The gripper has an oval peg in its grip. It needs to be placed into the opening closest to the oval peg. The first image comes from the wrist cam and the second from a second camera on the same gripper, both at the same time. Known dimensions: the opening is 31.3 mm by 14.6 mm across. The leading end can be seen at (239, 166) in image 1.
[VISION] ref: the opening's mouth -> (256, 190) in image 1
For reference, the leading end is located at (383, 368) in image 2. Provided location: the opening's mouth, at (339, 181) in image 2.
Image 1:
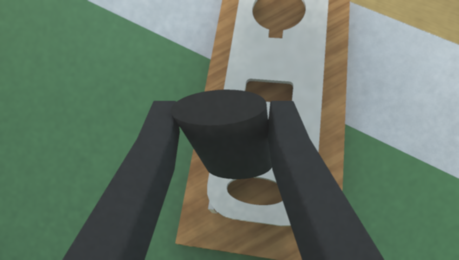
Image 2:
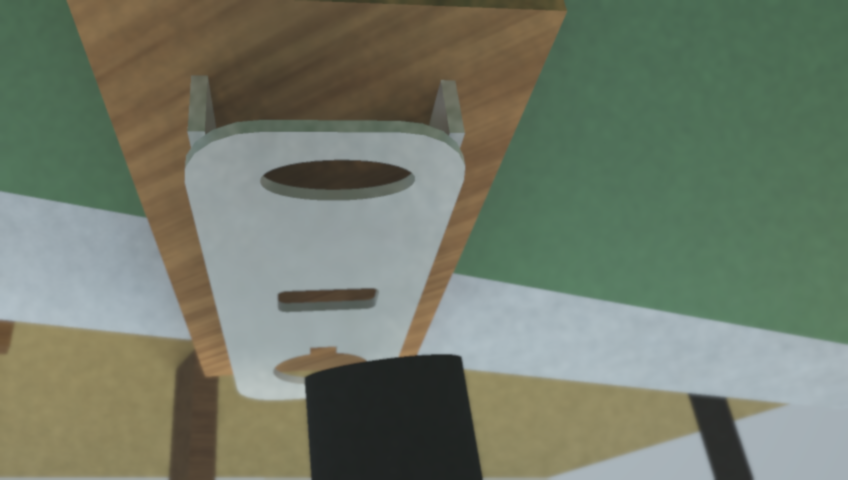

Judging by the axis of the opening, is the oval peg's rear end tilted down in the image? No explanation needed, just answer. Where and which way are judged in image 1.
No

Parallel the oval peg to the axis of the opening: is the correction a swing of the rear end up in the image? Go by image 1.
No

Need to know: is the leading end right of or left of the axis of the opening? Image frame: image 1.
Left

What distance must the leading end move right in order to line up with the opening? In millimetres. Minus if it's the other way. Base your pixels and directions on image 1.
5.5

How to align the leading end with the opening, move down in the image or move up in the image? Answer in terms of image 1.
Down

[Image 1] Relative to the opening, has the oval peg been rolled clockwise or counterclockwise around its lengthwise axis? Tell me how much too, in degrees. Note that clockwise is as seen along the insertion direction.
Counterclockwise, 8.7 degrees

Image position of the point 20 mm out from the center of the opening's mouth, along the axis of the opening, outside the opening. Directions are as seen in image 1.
(254, 181)

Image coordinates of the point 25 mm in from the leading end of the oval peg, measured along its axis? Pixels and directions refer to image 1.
(231, 144)

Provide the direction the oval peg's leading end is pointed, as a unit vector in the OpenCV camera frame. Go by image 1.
[0.15, 0.41, 0.90]

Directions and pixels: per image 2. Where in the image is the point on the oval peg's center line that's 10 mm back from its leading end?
(390, 425)

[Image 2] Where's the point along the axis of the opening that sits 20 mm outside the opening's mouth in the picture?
(345, 269)

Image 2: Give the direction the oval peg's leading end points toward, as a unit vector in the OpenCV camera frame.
[-0.14, -0.88, 0.45]

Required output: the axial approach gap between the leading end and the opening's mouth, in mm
39.1 mm

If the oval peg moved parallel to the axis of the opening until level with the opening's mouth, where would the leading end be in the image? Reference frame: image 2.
(366, 184)

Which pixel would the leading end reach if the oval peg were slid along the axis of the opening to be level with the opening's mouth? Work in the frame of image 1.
(245, 186)

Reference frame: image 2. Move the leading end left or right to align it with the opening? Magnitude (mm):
Left, 5.6 mm

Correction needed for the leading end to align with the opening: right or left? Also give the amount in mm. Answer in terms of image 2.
Left, 5.6 mm

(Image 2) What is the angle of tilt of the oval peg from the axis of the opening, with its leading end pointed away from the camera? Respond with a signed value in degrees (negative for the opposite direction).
-2.3
